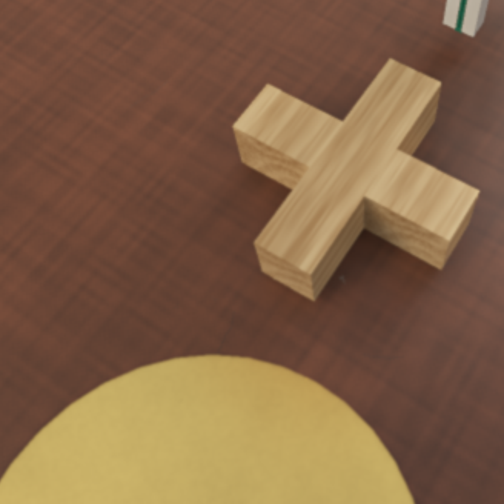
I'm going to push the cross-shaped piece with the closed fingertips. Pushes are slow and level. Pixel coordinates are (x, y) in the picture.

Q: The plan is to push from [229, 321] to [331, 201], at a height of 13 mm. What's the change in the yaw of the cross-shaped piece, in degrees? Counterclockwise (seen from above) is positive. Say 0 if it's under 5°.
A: 0
